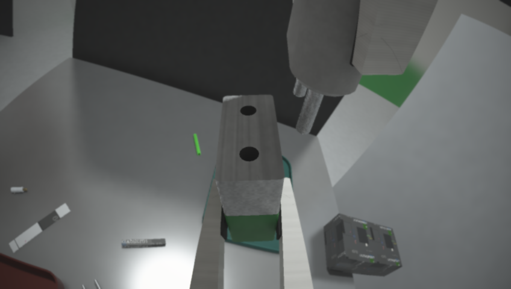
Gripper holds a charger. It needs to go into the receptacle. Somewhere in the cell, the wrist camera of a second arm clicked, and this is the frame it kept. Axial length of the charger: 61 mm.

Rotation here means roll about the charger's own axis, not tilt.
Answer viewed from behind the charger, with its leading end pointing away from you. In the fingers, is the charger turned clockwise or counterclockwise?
clockwise
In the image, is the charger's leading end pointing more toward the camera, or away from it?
away
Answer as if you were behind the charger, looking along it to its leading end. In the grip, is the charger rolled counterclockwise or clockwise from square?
clockwise
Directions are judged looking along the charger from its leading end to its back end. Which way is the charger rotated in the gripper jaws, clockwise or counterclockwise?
counterclockwise
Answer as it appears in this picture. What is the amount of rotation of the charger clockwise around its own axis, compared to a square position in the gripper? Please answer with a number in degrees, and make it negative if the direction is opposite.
12
